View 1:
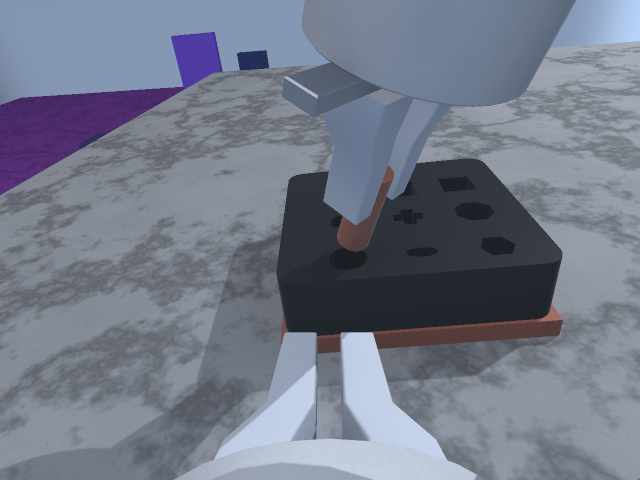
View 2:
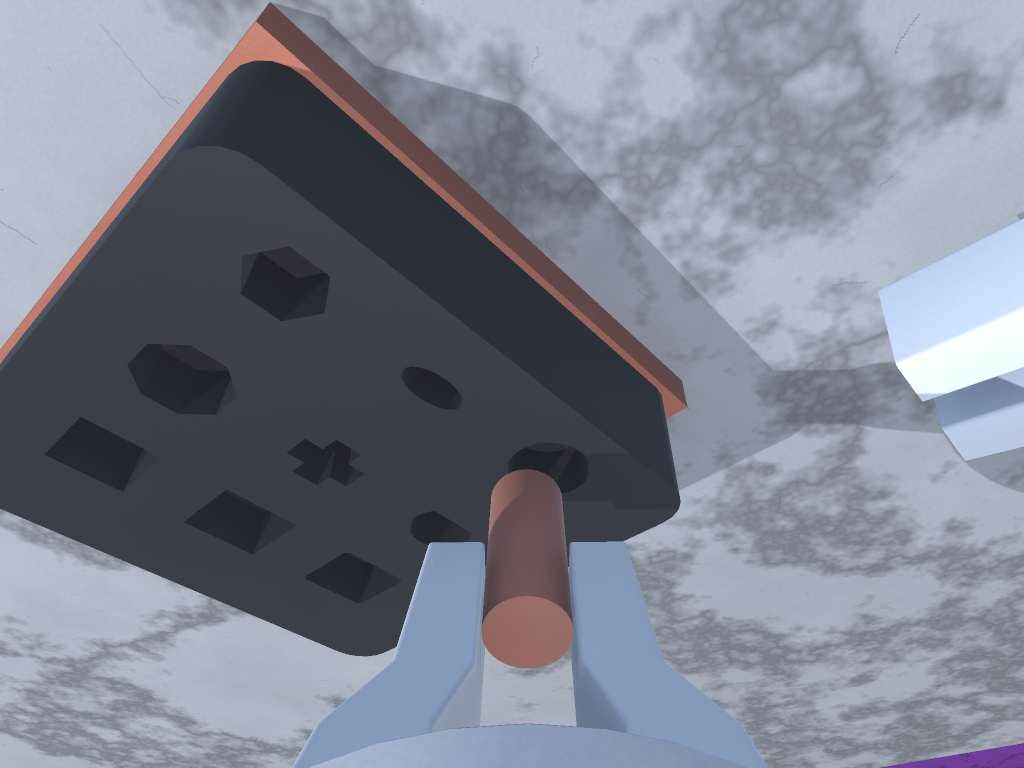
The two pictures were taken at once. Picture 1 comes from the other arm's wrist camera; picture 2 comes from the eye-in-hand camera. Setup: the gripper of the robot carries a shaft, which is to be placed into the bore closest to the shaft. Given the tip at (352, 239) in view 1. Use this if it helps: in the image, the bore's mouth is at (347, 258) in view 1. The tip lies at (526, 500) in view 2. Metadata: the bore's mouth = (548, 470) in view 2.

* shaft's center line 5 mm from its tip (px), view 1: (355, 231)
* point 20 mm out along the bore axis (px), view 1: (345, 220)
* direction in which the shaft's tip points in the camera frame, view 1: [-0.18, 0.68, 0.71]
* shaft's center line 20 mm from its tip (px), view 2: (526, 558)
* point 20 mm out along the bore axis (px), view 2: (550, 549)
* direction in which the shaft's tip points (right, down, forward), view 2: [0.01, -0.40, 0.92]
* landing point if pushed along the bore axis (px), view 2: (526, 471)
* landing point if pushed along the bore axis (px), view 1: (353, 253)
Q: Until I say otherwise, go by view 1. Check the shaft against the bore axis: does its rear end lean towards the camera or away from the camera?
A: towards
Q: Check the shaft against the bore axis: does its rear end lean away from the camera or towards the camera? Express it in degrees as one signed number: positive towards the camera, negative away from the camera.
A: 15
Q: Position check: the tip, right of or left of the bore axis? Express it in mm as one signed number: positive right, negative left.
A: 2.8
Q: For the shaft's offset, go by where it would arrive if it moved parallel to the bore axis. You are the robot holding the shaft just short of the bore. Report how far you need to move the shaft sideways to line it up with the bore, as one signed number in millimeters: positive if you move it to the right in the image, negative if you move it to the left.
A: -2.8 mm
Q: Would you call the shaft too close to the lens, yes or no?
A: No
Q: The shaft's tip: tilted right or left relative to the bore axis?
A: left
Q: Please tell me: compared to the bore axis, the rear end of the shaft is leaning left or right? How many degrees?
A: 16° right
